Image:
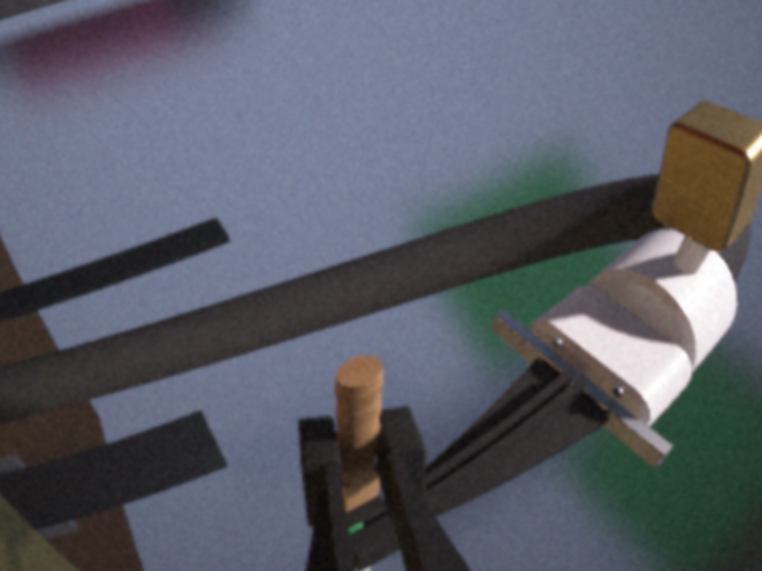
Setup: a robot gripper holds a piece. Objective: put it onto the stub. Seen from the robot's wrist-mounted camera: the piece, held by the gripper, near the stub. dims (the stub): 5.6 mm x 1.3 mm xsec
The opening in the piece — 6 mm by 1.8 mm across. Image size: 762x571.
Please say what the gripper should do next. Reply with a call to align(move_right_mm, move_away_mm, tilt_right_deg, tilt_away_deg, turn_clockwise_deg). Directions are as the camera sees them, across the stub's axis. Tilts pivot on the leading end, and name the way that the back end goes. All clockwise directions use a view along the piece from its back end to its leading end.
align(0.0, 0.2, 0, 0, 0)

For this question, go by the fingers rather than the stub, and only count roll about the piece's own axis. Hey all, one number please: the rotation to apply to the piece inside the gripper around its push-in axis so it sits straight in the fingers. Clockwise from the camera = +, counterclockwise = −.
25°

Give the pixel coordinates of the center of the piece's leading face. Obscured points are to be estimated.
(356, 495)

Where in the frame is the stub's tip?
(355, 527)

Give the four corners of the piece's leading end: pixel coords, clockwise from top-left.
(333, 496), (366, 479), (378, 495), (345, 512)

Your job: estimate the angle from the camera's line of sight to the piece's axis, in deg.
24°

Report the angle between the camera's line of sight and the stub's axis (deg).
21°

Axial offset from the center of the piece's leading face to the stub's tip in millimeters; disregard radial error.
27.3 mm

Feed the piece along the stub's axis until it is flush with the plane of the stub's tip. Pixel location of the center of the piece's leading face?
(355, 527)

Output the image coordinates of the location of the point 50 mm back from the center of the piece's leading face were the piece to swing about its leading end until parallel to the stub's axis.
(358, 408)

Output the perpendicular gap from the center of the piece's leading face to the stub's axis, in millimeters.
0.2 mm

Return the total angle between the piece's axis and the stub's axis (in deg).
0°
